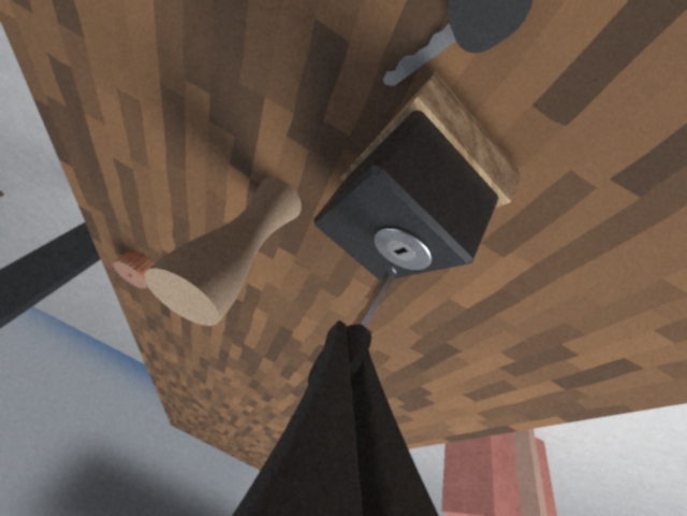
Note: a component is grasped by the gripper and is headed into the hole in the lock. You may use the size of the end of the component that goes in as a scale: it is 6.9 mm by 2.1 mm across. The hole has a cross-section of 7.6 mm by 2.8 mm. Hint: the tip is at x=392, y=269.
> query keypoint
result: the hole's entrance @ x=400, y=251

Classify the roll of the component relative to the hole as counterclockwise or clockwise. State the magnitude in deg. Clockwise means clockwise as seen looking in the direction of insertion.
Can't tell exactly from this view: somewhere between 5° clockwise and 25° counterclockwise. I'd look again from closer, or from another side.

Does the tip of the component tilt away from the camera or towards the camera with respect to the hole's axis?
away

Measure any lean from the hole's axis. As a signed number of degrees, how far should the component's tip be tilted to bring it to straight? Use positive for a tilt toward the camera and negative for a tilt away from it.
+8°

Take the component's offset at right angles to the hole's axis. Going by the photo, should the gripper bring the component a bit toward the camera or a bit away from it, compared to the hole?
A bit toward the camera, 3.2 mm.

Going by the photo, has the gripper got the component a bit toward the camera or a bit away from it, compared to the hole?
A bit away from the camera, 3.2 mm.
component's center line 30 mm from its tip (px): x=356, y=327
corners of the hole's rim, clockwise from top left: x=393, y=250, x=404, y=246, x=409, y=251, x=397, y=254
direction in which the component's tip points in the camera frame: [0.52, -0.68, 0.52]
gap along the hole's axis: 7.8 mm
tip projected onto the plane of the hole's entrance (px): x=400, y=255
